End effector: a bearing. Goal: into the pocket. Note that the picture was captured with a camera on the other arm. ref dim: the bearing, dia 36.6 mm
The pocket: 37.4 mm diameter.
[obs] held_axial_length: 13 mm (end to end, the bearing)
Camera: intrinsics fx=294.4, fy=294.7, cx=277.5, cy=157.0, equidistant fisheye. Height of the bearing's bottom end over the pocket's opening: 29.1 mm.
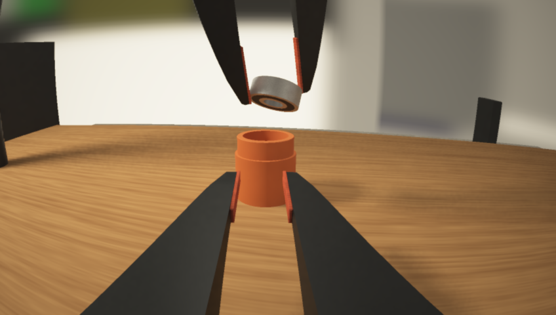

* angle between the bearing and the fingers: 41°
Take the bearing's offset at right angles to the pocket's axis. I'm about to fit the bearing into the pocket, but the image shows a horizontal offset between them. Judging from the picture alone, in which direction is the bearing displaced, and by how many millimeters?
Right, 5.3 mm.
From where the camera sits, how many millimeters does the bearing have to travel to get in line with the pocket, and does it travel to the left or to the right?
5.3 mm, to the left
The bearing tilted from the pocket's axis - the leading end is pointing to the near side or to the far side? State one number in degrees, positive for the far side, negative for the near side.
-23
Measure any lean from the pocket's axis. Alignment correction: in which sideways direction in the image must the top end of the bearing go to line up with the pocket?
Left
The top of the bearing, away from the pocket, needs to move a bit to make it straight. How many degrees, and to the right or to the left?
13° to the left
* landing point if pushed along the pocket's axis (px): (272, 143)
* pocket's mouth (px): (265, 135)
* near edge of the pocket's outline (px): (265, 140)
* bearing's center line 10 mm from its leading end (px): (276, 90)
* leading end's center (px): (273, 103)
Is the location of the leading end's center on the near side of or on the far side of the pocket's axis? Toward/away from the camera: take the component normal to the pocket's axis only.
near side
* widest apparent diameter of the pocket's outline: 46 px
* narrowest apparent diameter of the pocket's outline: 10 px
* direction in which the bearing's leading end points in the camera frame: [-0.23, 0.97, -0.10]
